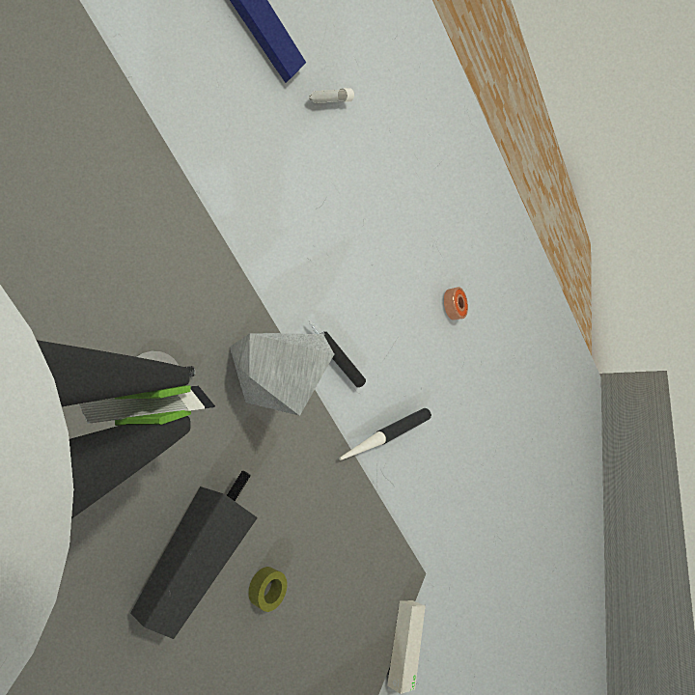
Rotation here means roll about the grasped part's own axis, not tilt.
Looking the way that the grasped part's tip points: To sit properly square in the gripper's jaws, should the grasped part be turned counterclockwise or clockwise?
Counterclockwise

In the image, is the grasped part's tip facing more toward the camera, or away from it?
Away

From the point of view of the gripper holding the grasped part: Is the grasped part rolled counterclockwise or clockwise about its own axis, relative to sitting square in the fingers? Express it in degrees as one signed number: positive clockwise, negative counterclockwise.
+30

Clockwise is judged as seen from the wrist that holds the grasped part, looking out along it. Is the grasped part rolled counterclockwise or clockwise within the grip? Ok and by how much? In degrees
Clockwise, 30°

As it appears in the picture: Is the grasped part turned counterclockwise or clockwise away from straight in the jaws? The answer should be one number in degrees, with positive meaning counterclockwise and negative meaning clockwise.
-30
